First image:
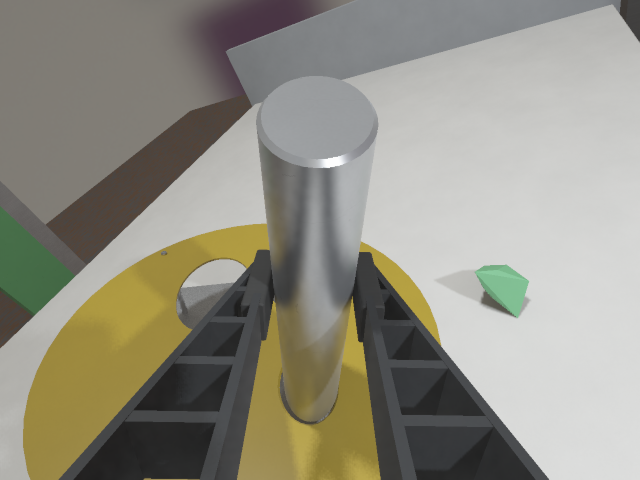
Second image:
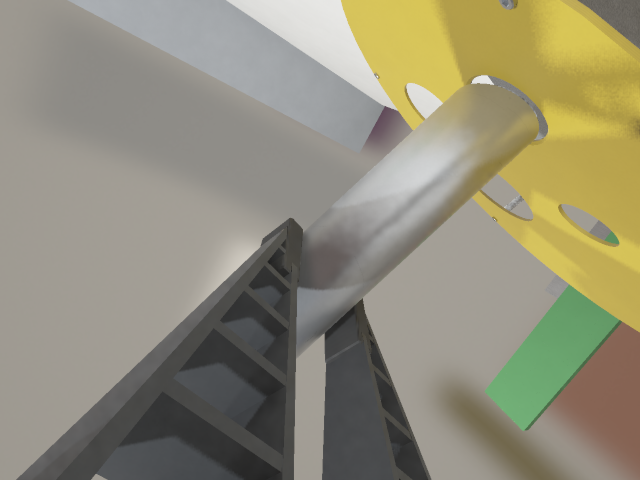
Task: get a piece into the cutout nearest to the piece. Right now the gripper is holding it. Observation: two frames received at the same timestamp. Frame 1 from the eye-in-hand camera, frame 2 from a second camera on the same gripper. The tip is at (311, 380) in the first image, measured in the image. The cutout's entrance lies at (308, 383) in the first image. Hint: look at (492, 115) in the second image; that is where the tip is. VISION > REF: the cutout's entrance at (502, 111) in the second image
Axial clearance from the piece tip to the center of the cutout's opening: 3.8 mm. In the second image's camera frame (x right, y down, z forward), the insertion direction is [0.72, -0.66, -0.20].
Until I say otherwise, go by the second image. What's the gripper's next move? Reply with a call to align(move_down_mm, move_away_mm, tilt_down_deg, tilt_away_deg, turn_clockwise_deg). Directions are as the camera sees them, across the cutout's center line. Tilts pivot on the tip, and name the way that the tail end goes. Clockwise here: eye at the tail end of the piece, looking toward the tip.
align(1.4, 1.7, -1, 11, -7)
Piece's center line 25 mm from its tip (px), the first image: (311, 358)
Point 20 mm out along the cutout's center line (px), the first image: (305, 359)
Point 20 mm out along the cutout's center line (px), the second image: (457, 150)
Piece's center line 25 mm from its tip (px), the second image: (440, 162)
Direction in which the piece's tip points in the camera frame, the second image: [0.74, -0.68, 0.00]
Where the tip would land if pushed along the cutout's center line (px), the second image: (501, 107)
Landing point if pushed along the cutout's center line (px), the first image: (311, 384)
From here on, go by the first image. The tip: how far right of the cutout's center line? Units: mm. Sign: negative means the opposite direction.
1.9
